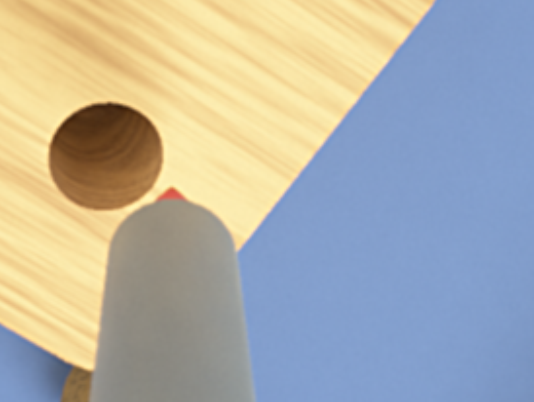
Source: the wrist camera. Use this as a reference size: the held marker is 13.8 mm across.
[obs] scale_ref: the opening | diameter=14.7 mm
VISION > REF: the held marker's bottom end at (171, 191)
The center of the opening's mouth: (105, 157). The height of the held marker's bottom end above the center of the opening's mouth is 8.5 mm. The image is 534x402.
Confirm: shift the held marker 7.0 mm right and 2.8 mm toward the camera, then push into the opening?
No. That move goes the wrong way. Tilt the held marker's back end 5 deg right and 7 deg away from the camera, pivoting on its leading end. Move the held marker 7.0 mm left and 2.8 mm toward the camera. Then push it straight in.
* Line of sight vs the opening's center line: 22 deg
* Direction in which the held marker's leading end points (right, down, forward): [0.10, -0.38, 0.92]
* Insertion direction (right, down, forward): [0.00, -0.47, 0.88]
